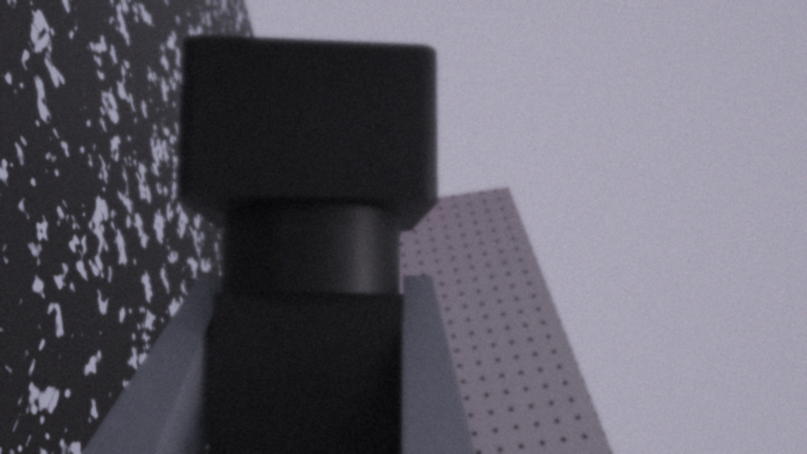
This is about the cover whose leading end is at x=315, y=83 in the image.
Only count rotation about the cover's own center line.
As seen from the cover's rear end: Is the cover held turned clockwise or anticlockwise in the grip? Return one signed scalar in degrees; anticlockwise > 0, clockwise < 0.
-6

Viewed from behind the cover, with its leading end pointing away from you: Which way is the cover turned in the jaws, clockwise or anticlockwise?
clockwise
